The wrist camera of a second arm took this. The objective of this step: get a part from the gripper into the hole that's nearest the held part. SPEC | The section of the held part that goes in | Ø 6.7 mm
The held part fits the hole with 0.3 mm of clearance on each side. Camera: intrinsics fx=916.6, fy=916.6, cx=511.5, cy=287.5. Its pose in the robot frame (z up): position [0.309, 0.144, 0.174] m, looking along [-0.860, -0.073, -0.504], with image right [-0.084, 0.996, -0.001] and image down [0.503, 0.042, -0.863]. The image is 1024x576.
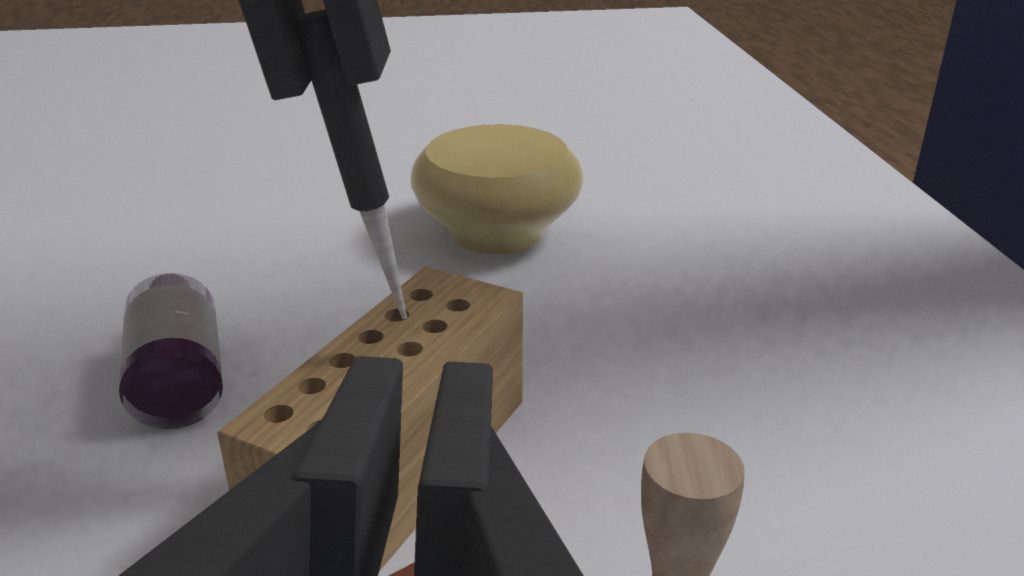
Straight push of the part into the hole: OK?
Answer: No. Tilt the part's top 11 degrees to the right and 2 degrees nearer to the camera, pivoting on its lower end. Move the part 0.8 mm to the right and 2.8 mm further from the camera. Then push it straight in.
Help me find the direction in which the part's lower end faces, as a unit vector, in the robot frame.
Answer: [-0.01, 0.19, -0.98]
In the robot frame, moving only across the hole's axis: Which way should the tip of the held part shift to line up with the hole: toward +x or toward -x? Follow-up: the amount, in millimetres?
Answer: -x, 2.9 mm
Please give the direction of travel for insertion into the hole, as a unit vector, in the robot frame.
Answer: [0.00, 0.00, -1.00]
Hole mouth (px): (409, 349)
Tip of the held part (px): (404, 317)
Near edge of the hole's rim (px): (410, 356)
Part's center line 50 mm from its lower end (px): (353, 145)
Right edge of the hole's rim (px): (422, 348)
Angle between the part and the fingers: 0 degrees
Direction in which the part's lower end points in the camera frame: [0.19, 0.85, 0.49]
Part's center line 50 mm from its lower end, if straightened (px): (392, 142)
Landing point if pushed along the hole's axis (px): (407, 354)
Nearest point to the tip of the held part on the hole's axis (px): (407, 312)
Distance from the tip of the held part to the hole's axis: 2.9 mm
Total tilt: 11 degrees
